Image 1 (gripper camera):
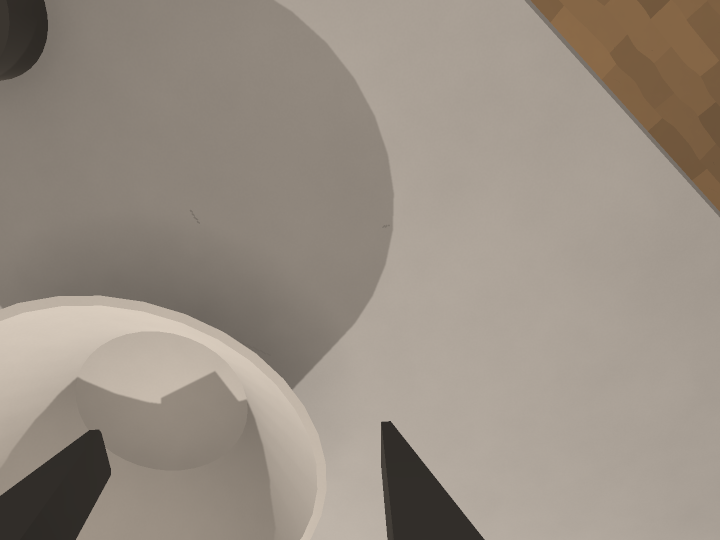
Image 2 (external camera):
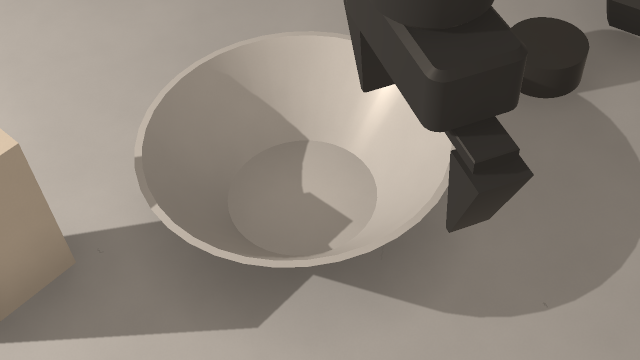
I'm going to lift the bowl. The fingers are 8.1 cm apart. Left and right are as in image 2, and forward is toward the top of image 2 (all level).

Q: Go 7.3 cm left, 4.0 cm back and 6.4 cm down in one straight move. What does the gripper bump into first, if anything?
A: The bowl
